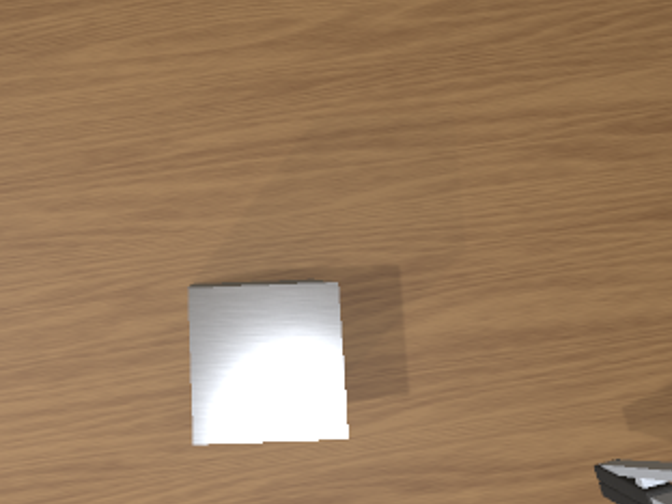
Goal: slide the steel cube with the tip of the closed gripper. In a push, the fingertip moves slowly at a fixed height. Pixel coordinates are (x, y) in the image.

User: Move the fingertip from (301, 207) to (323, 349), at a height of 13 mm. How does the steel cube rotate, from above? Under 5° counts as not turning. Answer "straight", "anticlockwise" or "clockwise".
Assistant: clockwise
